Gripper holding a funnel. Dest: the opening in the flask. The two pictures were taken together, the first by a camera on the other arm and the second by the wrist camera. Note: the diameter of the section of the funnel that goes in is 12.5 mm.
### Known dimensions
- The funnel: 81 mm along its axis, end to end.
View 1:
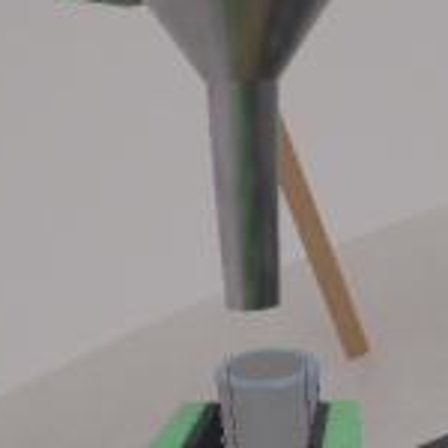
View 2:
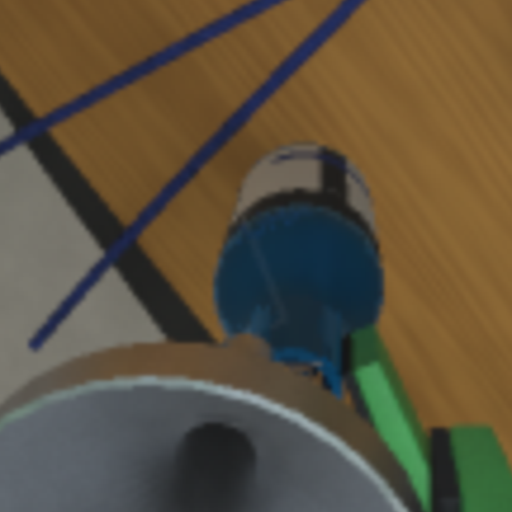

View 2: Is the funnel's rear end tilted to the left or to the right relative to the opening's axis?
Left
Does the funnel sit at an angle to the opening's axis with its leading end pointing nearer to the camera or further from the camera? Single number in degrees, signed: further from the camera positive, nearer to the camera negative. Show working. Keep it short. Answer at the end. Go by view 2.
If it were straight, the funnel would be seen about 22° from end-on
It's seen about 20° from end-on
Its rear end leans 22 - 20 = 2° nearer to the camera, so its leading end points further from the camera
Answer: 2
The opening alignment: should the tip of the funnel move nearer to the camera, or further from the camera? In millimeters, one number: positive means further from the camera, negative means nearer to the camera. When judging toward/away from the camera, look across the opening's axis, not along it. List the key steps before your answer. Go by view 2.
View 2: leading end at (244, 363), opening at (291, 396)
View 1: leading end at (253, 304), opening at (266, 365)
Let g be the gap along the axis, d the offset away from view 2's camera, and s the offset to the right in view 2
s ≈ -8.3 mm
In view 2 it looks -4.9 mm out along the axis: 0.4 g + 0.92 d + 0.05 s = -4.9
In view 1 it looks 11.1 mm out along the axis: 0.93 g - 0.29 d - 0.23 s = 11.1
Solving: g = 7.4 mm, d = -8.1 mm
Answer: 8.1
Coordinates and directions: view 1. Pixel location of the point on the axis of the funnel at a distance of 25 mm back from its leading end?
(245, 165)
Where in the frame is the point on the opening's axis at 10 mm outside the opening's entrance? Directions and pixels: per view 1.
(262, 308)
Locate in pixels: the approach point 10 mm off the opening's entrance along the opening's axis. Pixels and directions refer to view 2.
(290, 420)
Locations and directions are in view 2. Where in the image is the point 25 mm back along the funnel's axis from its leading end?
(227, 419)
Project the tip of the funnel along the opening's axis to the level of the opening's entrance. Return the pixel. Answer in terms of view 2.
(247, 346)
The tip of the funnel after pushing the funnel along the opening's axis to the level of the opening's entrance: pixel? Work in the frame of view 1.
(256, 343)
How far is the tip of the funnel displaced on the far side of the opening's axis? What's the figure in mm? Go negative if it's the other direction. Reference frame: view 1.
11.6
